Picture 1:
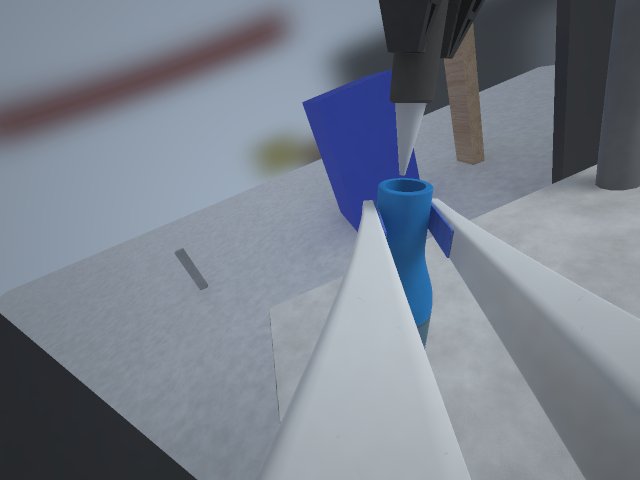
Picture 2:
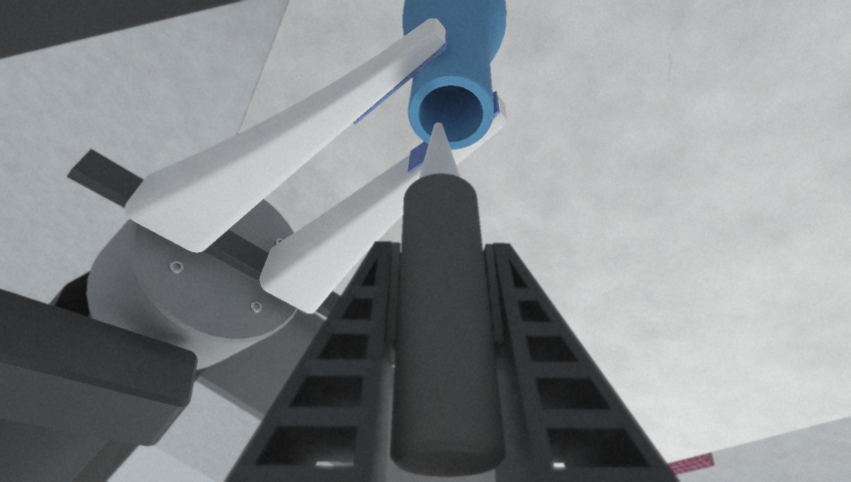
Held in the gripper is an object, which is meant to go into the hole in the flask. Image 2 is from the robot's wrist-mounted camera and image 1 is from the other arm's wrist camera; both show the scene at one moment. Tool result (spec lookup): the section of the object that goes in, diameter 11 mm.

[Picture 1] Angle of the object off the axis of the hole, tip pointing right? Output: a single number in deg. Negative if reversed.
-2

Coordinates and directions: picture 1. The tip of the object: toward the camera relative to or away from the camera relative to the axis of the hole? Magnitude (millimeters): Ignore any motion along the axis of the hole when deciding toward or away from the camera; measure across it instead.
2.6 mm toward

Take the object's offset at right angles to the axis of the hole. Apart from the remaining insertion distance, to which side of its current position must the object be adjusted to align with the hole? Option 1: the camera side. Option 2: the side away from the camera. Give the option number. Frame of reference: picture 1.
2

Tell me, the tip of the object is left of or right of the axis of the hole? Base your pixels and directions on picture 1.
left

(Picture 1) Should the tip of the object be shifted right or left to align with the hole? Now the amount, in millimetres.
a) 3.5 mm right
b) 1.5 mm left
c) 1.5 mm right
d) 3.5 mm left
c

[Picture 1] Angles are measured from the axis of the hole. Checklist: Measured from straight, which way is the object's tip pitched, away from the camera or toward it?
The tip is pitched 3° toward the camera.

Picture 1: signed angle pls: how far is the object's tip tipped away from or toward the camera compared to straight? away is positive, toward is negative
-3°
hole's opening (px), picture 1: (405, 185)
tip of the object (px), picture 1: (402, 174)
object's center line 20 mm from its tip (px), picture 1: (408, 120)
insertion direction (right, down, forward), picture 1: [0.05, 0.88, 0.47]
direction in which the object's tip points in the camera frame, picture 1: [0.00, 0.90, 0.44]
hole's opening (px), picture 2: (450, 115)
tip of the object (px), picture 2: (438, 126)
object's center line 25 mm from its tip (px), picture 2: (440, 195)
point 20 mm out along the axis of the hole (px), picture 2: (448, 165)
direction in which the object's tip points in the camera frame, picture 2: [0.00, -0.76, 0.65]
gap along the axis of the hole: 5.2 mm
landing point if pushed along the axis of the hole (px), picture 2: (439, 114)
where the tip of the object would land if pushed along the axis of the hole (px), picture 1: (401, 187)

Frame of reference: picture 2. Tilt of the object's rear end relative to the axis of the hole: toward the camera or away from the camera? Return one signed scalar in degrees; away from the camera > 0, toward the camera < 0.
0
